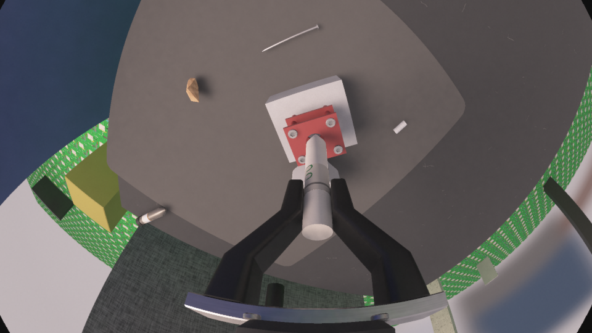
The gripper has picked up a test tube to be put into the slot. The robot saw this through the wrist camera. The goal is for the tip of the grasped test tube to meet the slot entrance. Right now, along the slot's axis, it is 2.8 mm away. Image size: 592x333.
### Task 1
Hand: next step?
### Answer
Tilt the test tube's back end 3° to the right and 6° nearer to the camera, pivoting on its tip. Move the test tube 0.8 mm to the left and 5.8 mm further from the camera. Then slide it straight in.
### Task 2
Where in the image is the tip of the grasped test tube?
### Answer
(315, 136)
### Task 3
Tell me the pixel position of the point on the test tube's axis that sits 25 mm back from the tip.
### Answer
(316, 157)
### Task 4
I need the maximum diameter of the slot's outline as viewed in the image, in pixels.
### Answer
19
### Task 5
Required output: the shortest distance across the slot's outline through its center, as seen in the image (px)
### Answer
17
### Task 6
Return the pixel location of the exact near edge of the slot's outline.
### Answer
(314, 133)
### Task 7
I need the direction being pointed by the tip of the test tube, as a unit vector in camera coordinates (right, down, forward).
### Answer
[0.07, -0.62, 0.78]
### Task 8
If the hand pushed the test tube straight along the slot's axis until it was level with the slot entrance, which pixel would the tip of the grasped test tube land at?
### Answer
(315, 134)
